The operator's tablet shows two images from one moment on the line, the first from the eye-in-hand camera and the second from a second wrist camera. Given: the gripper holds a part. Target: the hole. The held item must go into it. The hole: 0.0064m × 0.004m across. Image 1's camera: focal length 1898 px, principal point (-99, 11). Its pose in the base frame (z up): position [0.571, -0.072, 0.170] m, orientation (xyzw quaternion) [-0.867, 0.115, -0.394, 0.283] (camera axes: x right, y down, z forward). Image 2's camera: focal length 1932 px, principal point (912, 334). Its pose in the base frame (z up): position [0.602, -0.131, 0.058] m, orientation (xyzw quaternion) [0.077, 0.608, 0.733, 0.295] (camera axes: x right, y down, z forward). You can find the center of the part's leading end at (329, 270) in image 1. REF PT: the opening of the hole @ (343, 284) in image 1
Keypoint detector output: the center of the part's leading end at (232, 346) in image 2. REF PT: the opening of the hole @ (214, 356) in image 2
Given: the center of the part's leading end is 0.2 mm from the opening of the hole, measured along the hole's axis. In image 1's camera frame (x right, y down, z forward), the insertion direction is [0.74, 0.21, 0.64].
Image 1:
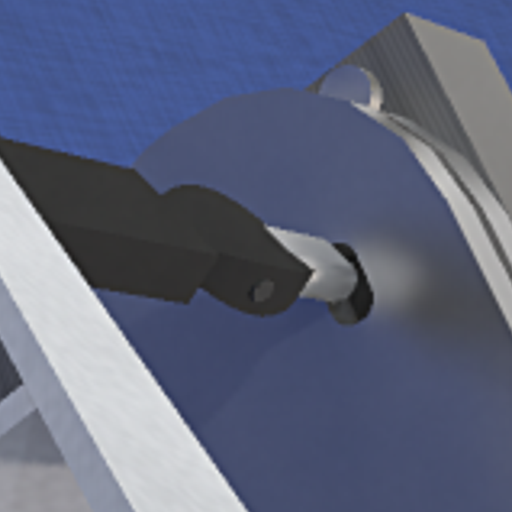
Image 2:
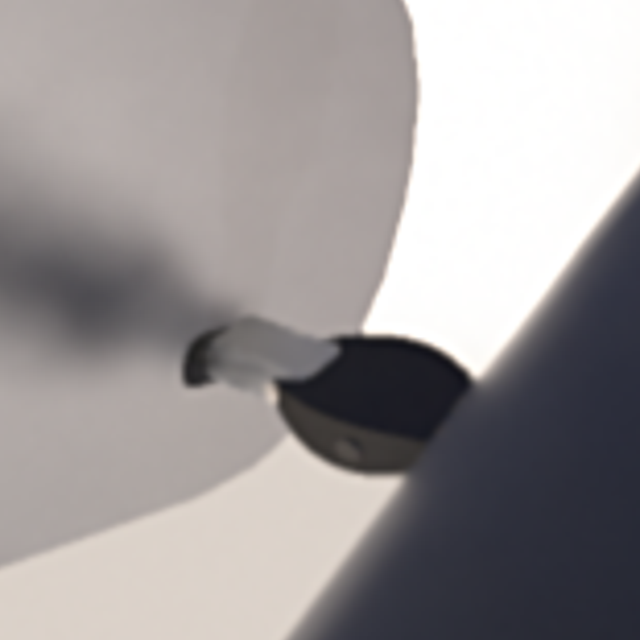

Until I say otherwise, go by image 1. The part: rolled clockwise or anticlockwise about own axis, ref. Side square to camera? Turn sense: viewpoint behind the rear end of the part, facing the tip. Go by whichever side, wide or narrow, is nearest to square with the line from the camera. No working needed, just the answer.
Clockwise

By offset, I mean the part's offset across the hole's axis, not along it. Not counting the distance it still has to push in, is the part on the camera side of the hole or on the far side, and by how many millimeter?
On the far side, 1.4 mm.

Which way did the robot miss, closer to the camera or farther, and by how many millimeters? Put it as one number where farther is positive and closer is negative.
+1.4 mm

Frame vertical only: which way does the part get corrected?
Toward the bottom

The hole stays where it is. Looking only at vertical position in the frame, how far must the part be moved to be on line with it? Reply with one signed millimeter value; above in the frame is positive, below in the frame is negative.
-0.8 mm

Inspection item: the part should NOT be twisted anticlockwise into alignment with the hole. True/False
True

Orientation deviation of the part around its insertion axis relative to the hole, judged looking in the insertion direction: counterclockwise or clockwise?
counterclockwise
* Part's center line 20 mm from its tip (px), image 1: (155, 234)
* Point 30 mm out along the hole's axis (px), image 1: (69, 229)
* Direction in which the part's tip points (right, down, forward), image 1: [0.74, 0.21, 0.63]
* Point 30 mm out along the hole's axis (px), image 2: (604, 506)
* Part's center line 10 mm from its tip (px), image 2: (356, 393)
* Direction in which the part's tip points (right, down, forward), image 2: [-0.91, -0.31, 0.26]
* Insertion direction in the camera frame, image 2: [-0.91, -0.31, 0.27]
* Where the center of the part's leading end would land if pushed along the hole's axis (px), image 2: (230, 345)
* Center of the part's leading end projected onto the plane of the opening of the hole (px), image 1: (330, 270)

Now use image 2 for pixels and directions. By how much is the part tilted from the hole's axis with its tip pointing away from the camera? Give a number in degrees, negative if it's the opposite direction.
0
